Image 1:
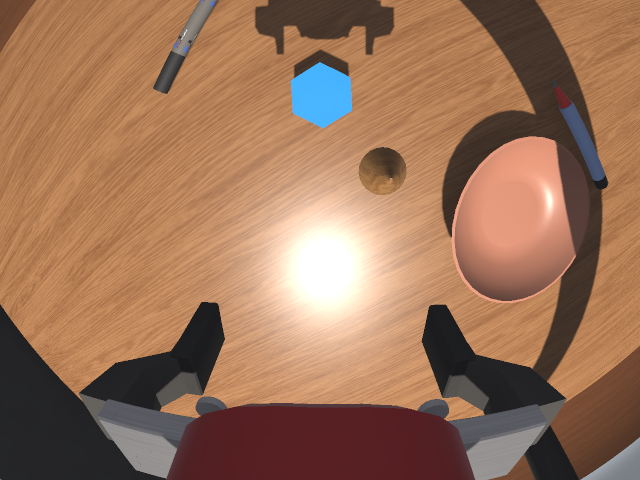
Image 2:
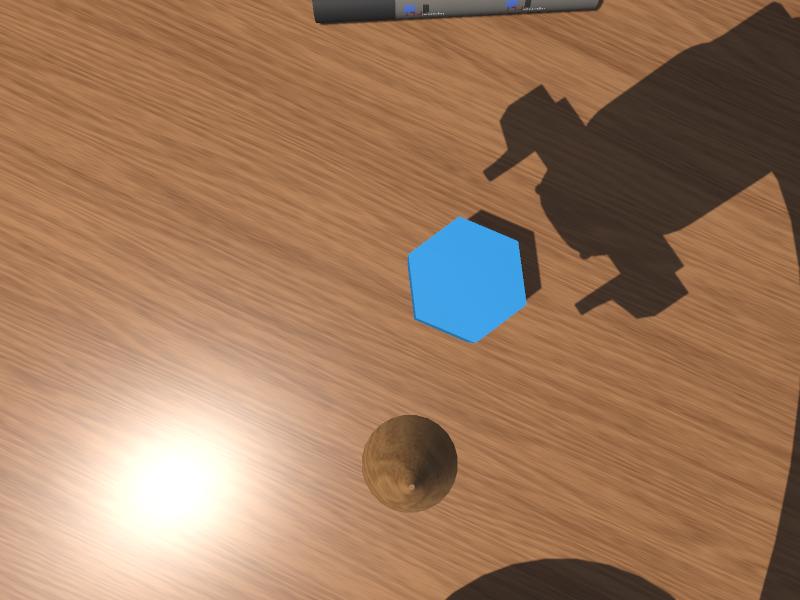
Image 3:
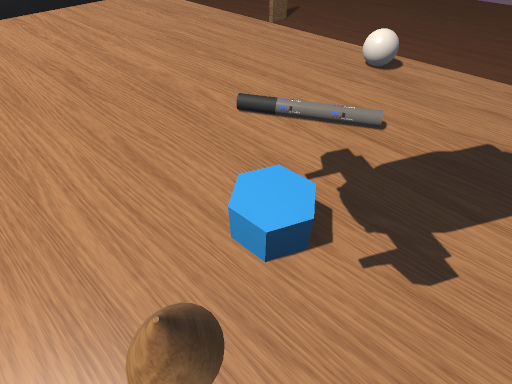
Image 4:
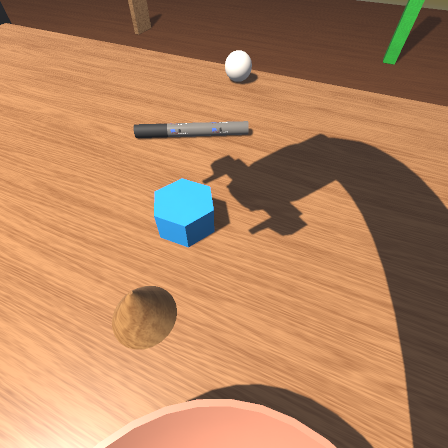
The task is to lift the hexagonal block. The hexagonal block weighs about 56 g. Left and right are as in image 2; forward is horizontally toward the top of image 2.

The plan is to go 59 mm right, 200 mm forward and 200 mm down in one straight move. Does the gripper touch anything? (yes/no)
no
